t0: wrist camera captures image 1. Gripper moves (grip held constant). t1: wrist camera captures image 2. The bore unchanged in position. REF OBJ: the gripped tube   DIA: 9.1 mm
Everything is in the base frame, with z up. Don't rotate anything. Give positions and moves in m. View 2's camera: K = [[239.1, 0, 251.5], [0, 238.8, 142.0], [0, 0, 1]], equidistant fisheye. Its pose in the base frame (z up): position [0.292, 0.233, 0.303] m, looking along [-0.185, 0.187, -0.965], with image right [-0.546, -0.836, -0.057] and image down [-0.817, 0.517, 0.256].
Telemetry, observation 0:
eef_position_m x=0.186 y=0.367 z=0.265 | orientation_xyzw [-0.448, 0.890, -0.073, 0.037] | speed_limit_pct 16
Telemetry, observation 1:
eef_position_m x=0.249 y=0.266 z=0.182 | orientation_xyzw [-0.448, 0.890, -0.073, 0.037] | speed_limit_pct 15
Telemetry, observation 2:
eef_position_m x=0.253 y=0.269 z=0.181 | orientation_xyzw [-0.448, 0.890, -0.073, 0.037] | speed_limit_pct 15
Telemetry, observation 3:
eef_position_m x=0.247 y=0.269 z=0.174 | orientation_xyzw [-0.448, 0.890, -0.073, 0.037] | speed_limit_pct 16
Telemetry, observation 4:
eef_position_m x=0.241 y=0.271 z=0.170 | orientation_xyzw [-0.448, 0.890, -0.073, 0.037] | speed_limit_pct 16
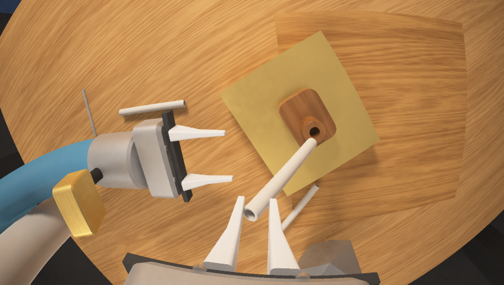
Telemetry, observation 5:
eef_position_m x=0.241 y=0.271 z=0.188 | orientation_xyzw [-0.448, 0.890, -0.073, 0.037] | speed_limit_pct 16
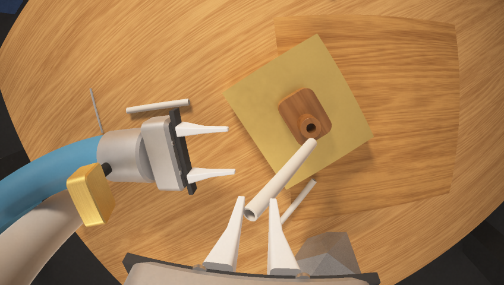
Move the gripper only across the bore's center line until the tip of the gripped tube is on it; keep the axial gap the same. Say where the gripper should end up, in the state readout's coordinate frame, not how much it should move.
x=0.242 y=0.263 z=0.188
